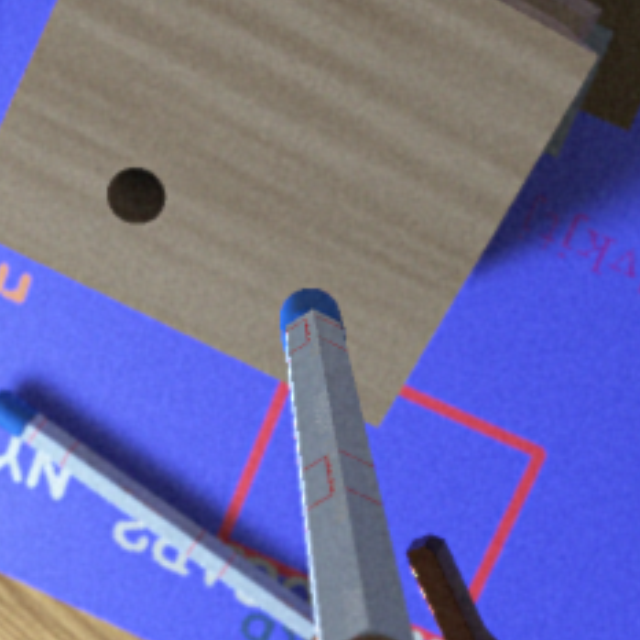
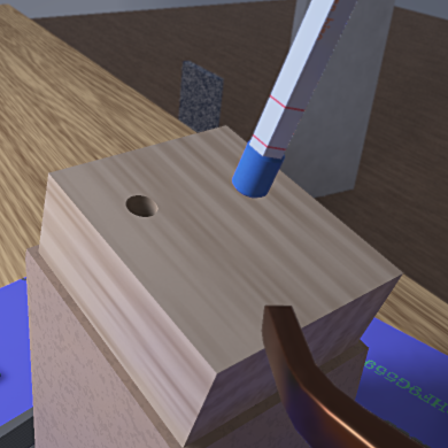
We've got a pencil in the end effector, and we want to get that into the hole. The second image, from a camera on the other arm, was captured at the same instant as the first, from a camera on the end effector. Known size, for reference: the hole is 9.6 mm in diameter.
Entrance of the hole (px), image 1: (136, 196)
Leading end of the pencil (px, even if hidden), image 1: (310, 315)
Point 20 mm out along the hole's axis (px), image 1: (122, 230)
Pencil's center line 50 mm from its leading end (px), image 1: (330, 435)
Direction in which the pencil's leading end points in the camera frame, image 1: [-0.09, -0.35, 0.93]
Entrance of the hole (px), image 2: (141, 206)
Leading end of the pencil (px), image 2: (248, 188)
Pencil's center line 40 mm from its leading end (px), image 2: (318, 37)
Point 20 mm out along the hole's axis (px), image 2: (155, 151)
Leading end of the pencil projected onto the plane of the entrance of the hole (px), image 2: (216, 270)
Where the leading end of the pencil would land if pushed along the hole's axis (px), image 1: (309, 258)
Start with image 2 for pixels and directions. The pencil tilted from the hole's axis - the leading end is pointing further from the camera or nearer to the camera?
Nearer
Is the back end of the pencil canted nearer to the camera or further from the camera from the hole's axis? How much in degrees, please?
Further, 2.3°
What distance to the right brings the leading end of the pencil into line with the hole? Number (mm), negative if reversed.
-25
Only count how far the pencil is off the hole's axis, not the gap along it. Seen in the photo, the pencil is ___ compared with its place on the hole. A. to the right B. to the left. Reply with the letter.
A
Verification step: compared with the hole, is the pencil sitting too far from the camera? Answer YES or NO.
NO
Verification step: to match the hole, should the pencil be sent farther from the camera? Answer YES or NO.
YES
